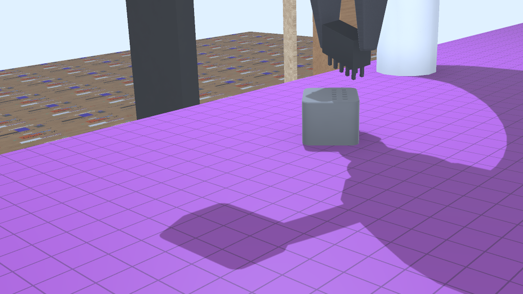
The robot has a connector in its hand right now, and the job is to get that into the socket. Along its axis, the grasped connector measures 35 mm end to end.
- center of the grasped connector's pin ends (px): (345, 70)

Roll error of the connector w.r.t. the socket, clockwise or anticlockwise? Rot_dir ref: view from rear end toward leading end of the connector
anticlockwise
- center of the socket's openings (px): (339, 94)
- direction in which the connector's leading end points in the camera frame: [0.06, 0.84, 0.54]
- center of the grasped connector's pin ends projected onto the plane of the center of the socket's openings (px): (345, 88)
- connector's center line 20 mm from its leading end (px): (345, 47)

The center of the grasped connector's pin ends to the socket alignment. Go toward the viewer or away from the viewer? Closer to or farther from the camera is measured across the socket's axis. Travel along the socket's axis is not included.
toward
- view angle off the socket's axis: 77 deg

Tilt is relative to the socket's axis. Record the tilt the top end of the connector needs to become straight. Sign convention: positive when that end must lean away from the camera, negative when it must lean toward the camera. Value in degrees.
16°
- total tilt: 16 deg
